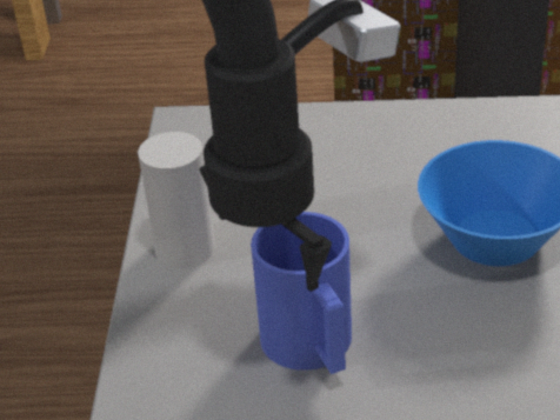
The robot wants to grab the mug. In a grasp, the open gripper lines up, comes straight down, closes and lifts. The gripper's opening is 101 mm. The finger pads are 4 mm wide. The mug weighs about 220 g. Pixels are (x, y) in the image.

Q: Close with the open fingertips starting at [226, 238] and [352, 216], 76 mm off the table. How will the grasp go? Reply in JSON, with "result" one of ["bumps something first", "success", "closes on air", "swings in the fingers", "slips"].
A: {"result": "closes on air"}
